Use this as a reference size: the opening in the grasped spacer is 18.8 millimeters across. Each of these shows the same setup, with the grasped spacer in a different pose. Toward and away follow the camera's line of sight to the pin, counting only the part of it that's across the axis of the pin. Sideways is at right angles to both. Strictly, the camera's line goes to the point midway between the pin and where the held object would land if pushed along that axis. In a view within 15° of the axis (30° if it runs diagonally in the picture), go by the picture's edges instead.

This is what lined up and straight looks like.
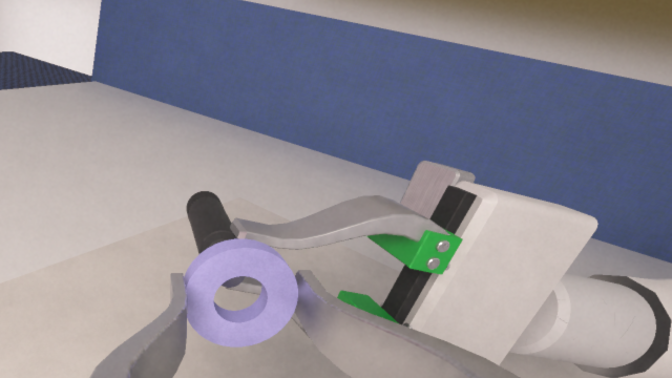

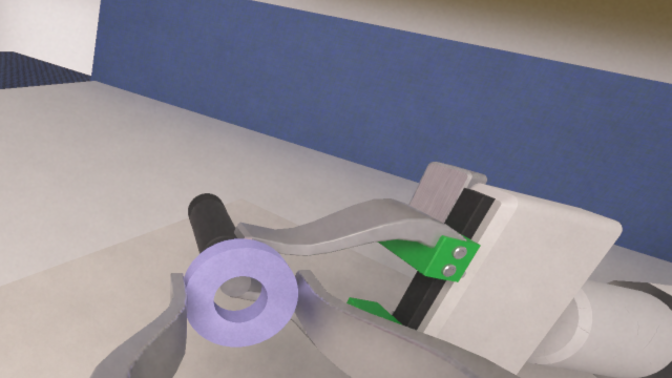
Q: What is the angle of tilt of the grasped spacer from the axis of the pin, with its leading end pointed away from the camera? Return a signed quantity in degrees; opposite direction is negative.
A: 0
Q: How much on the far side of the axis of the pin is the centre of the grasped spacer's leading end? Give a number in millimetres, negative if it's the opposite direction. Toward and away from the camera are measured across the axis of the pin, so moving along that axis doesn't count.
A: 1.7
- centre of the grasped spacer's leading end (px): [236, 288]
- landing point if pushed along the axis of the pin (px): [235, 287]

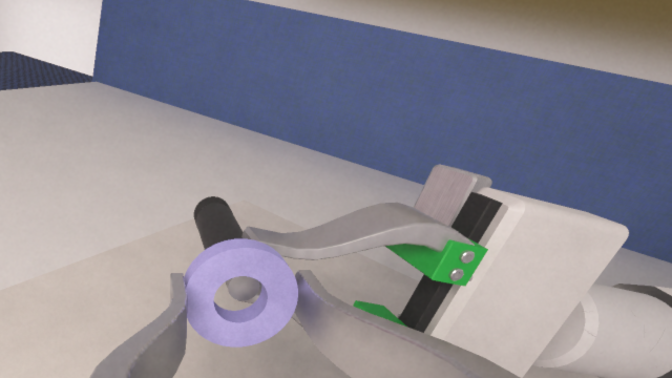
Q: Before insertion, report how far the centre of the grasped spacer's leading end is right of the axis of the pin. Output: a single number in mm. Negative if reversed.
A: -2.8
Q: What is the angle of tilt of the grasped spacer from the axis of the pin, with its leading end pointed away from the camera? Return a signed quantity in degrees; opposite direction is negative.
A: 0
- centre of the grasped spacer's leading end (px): [236, 288]
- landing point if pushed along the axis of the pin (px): [235, 287]

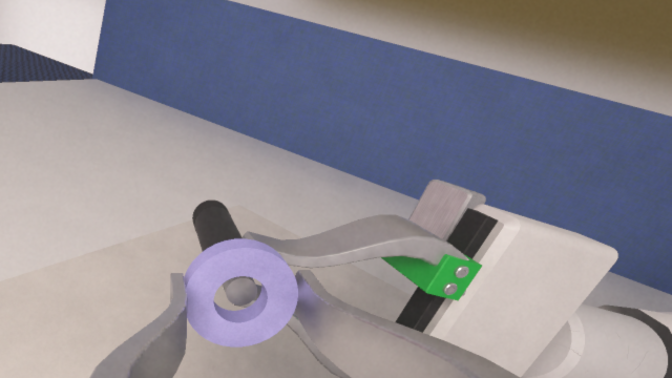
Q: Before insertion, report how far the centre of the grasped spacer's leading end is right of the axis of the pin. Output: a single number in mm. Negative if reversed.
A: -1.4
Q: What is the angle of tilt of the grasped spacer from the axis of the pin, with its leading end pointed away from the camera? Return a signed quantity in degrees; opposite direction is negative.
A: 0
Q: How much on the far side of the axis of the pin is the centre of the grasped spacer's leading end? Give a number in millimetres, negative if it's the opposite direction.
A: -2.6
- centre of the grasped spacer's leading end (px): [236, 288]
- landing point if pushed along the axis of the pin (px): [235, 287]

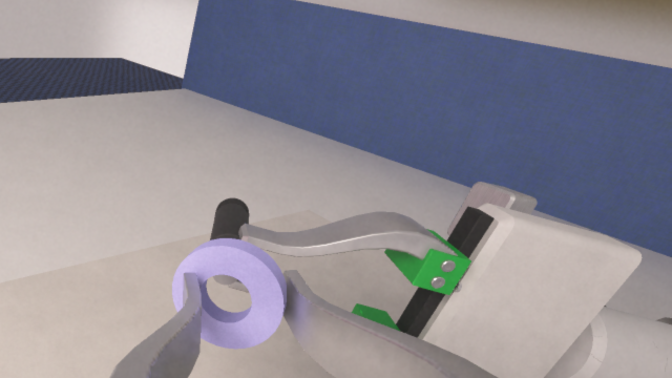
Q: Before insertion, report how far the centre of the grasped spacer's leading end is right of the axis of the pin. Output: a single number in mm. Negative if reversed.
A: 2.8
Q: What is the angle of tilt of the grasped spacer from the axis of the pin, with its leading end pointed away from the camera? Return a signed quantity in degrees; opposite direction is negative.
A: 1
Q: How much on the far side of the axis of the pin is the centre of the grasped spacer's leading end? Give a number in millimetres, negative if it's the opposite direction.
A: -7.2
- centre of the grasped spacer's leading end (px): [231, 289]
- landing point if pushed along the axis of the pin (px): [233, 258]

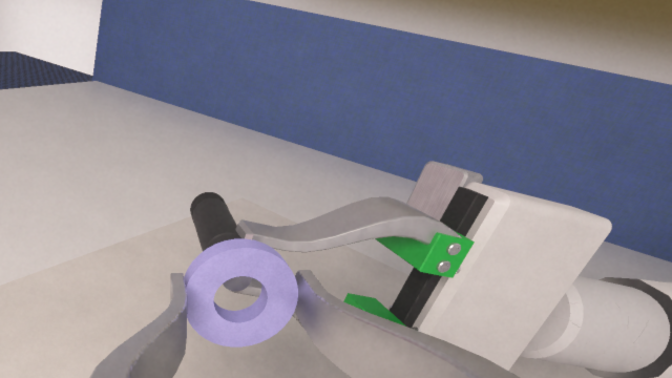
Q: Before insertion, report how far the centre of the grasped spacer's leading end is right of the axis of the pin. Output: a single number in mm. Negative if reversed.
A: -1.8
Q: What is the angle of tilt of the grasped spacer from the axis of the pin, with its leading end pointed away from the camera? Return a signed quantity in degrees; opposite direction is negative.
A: 0
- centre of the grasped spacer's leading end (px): [236, 288]
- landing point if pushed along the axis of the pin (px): [232, 279]

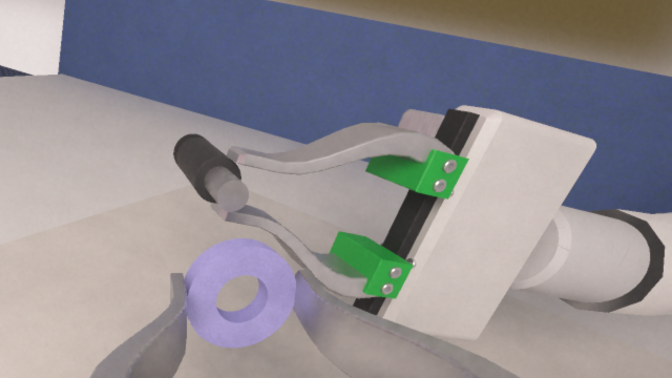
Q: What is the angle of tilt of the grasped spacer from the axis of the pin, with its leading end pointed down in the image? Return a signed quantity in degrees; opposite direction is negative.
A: 1
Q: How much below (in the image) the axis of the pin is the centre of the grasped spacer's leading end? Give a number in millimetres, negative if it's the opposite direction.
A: 32.8
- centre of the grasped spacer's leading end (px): [234, 288]
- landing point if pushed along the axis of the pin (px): [228, 278]

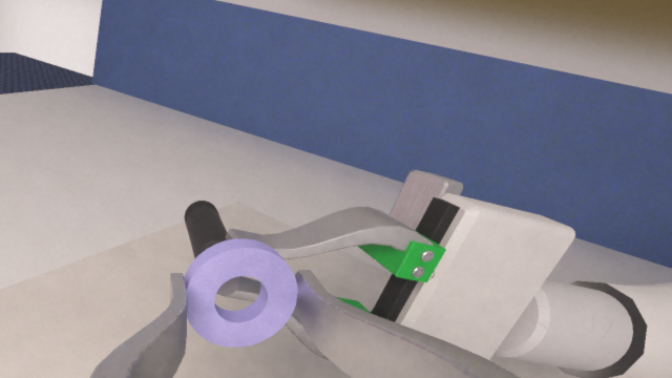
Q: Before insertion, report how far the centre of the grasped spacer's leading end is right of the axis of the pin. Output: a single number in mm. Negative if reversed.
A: 2.9
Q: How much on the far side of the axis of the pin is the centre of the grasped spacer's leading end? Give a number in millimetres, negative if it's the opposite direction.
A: -7.2
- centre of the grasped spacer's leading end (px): [235, 288]
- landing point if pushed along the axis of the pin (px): [226, 266]
